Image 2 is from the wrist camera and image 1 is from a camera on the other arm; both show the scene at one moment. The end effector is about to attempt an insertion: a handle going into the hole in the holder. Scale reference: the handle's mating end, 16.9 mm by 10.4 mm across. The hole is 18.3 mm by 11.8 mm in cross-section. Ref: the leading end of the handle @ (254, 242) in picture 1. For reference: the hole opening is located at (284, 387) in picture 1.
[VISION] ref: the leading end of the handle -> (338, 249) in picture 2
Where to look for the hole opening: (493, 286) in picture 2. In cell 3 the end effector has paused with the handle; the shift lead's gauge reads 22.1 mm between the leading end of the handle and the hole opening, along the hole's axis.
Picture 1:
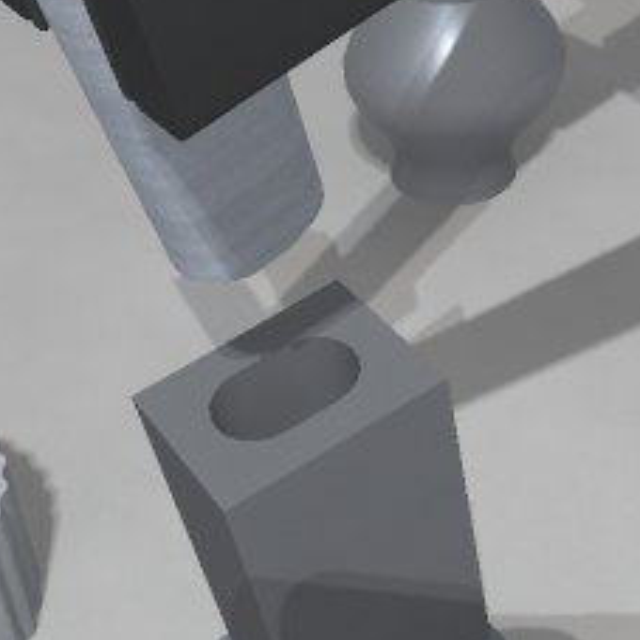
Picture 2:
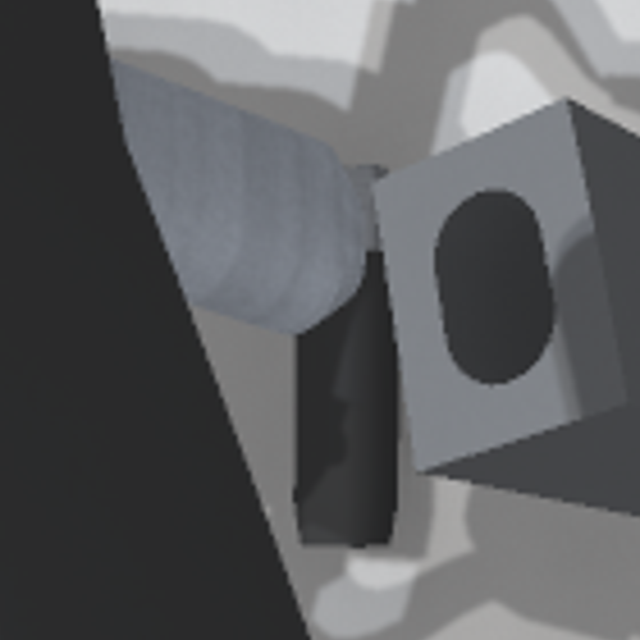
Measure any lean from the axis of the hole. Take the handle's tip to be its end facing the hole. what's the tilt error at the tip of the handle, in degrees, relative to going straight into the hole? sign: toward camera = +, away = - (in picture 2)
+14°
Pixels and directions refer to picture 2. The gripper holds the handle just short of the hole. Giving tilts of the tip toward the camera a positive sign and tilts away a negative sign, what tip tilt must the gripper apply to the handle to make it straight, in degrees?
-14°
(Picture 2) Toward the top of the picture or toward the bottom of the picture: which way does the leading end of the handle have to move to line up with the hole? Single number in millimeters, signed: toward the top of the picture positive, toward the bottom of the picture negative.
1.5
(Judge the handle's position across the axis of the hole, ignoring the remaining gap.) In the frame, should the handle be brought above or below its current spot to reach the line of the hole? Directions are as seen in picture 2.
Above
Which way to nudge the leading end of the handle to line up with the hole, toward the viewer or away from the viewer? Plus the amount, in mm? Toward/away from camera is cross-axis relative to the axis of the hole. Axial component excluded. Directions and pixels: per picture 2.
0.8 mm toward
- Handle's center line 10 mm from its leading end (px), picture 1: (229, 182)
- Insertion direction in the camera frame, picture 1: [0.24, 0.67, 0.70]
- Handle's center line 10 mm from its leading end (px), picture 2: (244, 215)
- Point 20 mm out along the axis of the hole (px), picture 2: (366, 240)
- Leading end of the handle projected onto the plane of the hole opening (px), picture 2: (480, 298)
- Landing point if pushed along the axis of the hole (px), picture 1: (296, 391)
